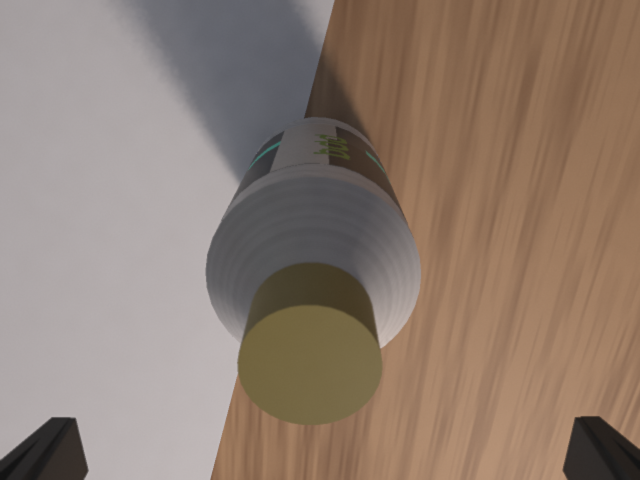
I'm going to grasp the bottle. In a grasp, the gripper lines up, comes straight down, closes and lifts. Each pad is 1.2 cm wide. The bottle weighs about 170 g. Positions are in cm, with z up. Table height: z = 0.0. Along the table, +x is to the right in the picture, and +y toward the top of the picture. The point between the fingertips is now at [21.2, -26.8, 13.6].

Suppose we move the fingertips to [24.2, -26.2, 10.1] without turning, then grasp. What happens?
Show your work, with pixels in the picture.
Open fingertips: [270, 309] and [634, 308]
Their height above the table: 10.1 cm
Way in: a finger hits the bottle at [257, 337].
Answer: A finger hits the bottle on the way in.
